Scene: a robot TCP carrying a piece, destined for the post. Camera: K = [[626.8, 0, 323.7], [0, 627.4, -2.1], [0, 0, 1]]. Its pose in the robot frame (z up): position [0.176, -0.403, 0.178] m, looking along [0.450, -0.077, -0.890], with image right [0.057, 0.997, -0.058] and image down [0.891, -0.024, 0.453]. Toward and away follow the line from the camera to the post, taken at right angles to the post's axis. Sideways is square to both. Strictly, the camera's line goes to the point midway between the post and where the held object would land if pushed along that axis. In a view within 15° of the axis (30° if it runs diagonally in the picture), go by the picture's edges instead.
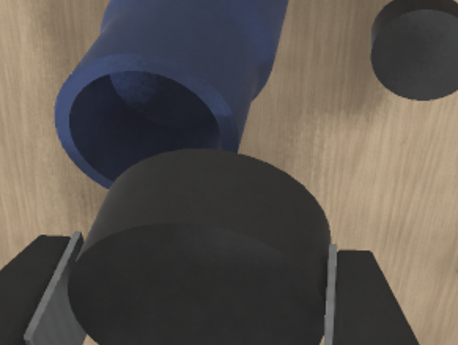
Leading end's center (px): (216, 232)
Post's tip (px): (145, 135)
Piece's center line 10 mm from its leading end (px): (201, 295)
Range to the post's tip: 9.9 cm
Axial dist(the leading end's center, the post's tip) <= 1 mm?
No
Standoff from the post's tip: 8 mm
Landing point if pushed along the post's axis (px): (227, 194)
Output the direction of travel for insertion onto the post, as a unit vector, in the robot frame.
[0.00, 0.00, -1.00]
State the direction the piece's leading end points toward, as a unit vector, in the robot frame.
[-0.05, 0.00, -1.00]
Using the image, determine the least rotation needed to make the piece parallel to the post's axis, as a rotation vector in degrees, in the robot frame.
[0, -3, 0]
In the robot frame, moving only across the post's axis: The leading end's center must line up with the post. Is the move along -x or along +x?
-x
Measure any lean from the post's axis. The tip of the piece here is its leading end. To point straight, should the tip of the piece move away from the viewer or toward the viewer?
away
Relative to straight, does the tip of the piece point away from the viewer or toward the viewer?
toward
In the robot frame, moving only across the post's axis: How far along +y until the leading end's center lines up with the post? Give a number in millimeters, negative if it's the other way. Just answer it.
-11
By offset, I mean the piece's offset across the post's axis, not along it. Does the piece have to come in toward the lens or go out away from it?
in
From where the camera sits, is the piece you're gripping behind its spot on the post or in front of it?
Behind
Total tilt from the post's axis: 2.9°
